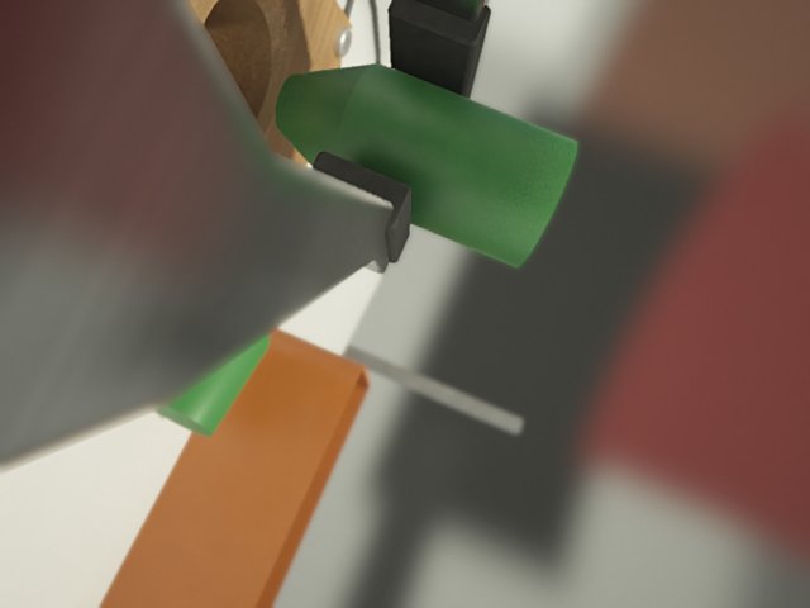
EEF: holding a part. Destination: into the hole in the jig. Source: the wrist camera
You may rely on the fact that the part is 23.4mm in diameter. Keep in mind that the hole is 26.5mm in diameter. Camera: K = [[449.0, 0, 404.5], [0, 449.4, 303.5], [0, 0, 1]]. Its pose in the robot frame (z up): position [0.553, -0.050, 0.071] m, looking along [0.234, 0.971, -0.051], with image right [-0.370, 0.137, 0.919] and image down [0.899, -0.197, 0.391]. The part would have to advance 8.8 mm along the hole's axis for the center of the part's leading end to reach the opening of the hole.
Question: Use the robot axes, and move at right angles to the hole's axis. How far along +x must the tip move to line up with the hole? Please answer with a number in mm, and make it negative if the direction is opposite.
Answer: -0.4
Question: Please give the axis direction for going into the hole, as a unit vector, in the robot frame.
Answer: [0.00, 0.00, -1.00]
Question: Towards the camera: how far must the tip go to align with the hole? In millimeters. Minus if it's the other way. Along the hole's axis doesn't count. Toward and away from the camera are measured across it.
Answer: 1.2
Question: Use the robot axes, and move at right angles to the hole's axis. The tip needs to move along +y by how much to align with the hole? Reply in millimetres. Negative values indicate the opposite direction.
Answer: -1.2
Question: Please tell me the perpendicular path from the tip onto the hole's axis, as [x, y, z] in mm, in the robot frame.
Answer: [-0.4, -1.2, 0.0]
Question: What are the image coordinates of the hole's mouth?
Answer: [243, 81]
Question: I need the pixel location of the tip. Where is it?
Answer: [289, 103]
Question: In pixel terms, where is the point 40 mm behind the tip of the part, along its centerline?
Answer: [493, 186]
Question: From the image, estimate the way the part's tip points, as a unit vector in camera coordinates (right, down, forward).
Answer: [-0.92, -0.39, 0.05]
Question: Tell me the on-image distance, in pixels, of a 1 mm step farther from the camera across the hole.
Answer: 3.0
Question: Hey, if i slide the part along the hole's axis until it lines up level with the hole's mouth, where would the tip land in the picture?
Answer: [246, 86]
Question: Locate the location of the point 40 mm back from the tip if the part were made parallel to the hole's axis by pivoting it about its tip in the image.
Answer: [493, 186]
